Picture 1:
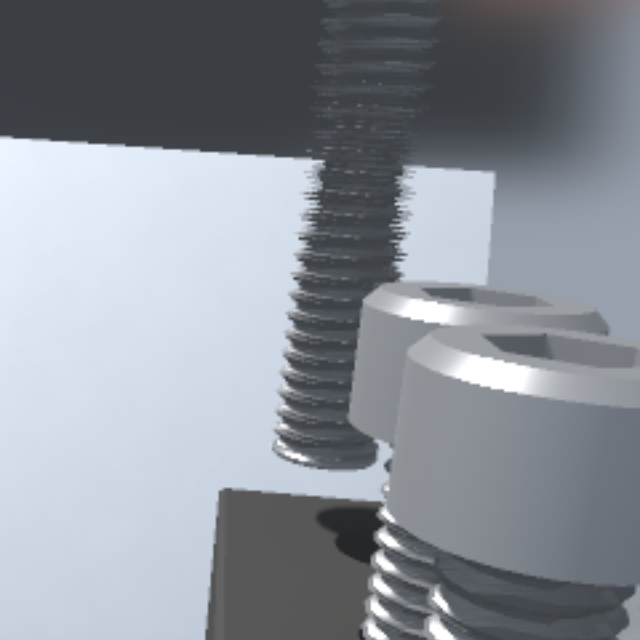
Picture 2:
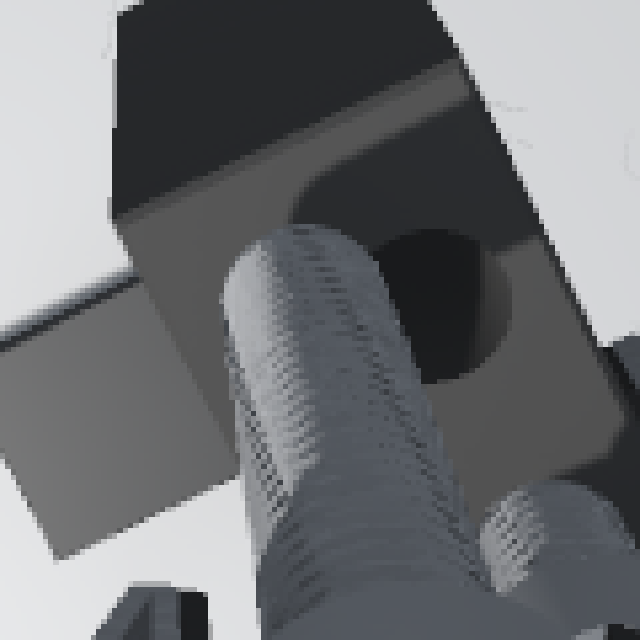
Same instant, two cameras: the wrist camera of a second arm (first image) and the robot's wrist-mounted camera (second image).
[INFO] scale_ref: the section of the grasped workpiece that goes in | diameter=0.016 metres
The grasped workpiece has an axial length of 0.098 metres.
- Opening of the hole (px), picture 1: (393, 548)
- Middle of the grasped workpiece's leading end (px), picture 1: (323, 456)
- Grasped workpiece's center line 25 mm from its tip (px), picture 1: (345, 285)
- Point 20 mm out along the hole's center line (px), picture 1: (412, 410)
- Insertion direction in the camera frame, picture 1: [-0.07, 0.96, 0.28]
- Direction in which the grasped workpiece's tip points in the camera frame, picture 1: [-0.08, 0.96, 0.27]
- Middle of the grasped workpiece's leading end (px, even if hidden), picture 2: (302, 300)
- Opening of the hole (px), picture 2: (429, 307)
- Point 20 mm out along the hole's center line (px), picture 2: (458, 382)
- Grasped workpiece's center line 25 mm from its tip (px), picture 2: (326, 398)
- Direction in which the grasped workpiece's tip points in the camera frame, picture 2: [0.05, -0.27, 0.96]
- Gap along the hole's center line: 10 mm
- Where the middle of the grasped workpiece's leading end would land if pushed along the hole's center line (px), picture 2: (295, 266)
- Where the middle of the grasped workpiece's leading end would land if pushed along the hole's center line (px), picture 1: (315, 519)
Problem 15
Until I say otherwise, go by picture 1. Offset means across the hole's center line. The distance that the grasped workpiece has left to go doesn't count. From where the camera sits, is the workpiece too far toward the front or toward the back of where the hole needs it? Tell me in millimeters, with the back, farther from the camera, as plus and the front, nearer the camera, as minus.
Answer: +8 mm
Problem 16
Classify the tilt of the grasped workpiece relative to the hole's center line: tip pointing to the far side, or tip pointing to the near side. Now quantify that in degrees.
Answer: 0°
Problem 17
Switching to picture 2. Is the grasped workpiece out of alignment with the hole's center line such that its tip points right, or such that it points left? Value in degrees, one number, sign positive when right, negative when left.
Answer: 0
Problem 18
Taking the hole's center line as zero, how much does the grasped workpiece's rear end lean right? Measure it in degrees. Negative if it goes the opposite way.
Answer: 0
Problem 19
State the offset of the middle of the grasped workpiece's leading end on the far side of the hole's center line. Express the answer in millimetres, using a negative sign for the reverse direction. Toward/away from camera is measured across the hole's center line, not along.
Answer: -8
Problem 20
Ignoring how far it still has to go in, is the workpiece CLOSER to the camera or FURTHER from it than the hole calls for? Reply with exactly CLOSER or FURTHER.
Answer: CLOSER
